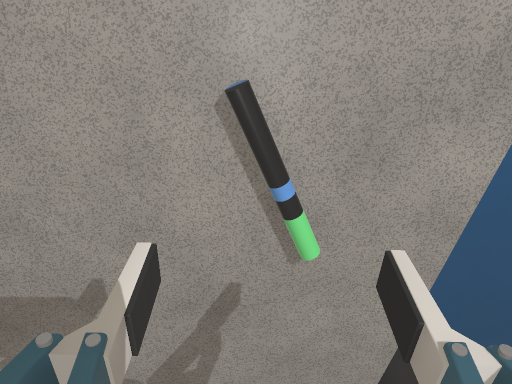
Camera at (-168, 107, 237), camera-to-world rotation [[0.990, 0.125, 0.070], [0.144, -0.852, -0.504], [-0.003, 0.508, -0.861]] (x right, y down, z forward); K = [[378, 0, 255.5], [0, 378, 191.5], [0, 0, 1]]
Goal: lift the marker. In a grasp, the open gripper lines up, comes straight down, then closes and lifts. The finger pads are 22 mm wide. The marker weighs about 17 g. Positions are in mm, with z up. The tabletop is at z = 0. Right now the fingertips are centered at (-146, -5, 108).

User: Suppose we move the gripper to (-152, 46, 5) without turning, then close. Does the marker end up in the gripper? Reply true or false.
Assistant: true
